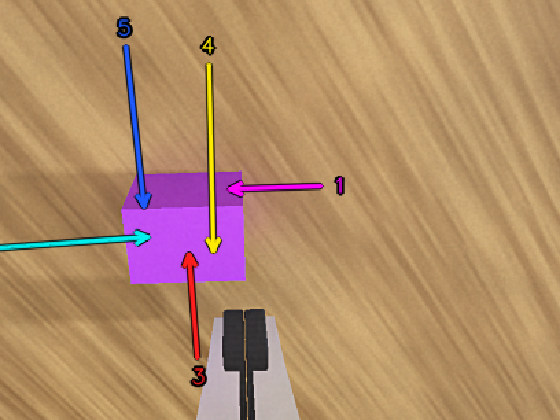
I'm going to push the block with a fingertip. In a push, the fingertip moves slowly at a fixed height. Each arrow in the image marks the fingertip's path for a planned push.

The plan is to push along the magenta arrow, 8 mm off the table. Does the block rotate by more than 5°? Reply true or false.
true
